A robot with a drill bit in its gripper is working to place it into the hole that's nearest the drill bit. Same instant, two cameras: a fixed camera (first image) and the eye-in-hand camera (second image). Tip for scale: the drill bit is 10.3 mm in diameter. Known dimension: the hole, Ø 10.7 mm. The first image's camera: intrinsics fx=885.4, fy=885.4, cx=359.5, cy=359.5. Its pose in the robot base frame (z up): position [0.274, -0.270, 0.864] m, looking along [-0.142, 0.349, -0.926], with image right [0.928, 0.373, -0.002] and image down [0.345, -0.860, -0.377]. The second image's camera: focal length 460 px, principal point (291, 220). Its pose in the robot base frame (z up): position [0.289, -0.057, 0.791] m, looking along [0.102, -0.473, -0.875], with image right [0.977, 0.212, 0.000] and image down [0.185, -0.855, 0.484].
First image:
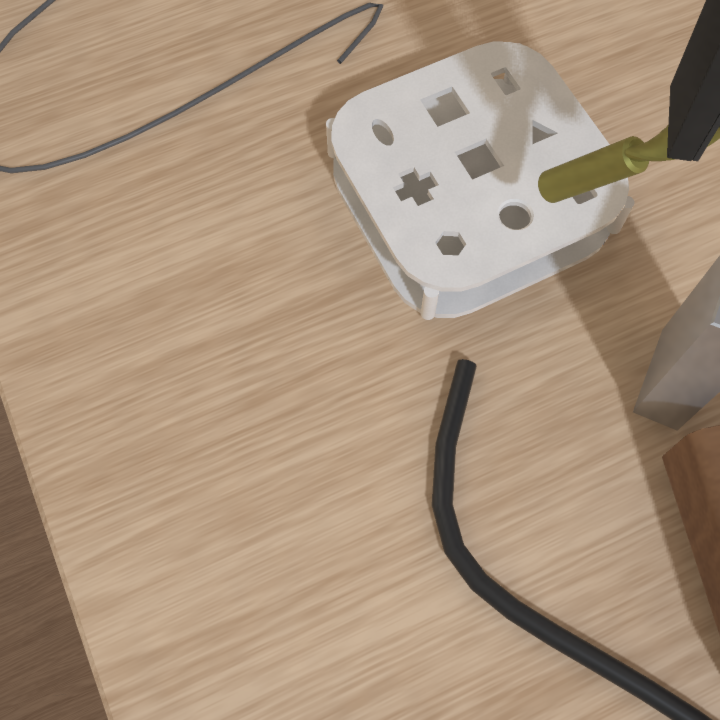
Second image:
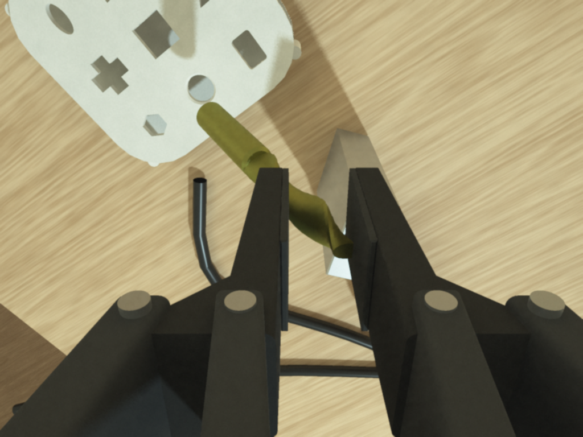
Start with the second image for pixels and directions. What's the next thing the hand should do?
Tilt the drill bit's rear end 32° left and 10° up in the image, pivoting on its leading end. Shift the drill bit 6.8 mm left and 3.5 mm up in the image. Then push it straight in.
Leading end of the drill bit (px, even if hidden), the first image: (548, 187)
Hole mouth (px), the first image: (515, 214)
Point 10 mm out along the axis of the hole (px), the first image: (520, 198)
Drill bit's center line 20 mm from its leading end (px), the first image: (595, 169)
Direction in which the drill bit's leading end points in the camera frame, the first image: [-0.49, 0.08, 0.87]
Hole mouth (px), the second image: (200, 89)
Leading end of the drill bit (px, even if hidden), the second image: (209, 114)
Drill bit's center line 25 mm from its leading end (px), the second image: (241, 146)
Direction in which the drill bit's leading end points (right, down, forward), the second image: [-0.52, -0.55, 0.65]
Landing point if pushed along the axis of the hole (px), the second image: (218, 98)
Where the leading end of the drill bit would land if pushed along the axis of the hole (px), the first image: (534, 226)
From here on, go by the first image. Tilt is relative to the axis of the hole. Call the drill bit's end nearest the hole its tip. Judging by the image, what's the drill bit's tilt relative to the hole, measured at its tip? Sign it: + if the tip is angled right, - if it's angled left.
-33°
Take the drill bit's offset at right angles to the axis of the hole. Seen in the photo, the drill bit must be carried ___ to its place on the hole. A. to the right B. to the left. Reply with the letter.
B
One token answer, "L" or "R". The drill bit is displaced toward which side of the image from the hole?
R
